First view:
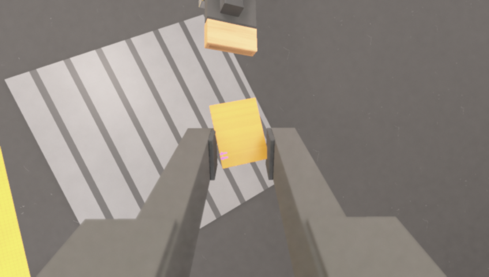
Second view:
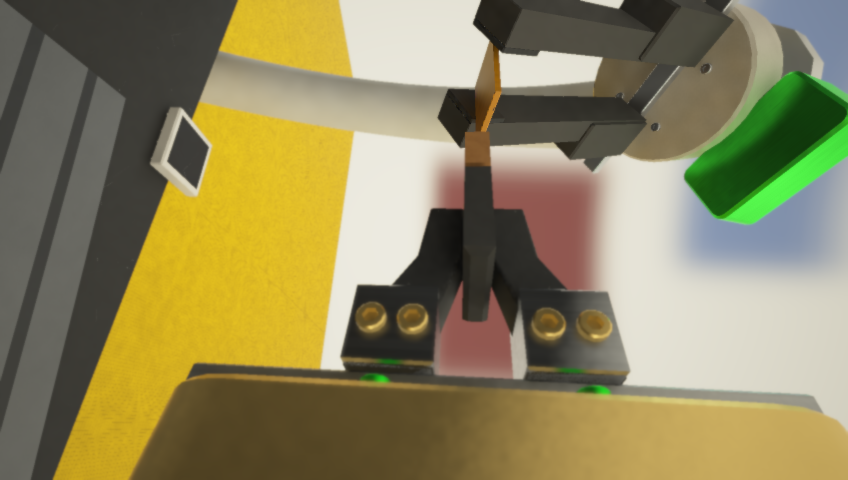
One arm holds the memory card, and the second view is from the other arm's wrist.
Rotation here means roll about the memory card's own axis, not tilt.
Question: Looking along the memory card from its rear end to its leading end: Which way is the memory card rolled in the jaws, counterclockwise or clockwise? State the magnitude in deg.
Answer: 8 degrees clockwise
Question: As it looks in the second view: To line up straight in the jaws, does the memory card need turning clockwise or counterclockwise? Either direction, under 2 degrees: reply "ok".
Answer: clockwise
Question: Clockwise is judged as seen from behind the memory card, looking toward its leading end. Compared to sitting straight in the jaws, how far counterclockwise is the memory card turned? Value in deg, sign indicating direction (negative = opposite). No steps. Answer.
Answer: -8
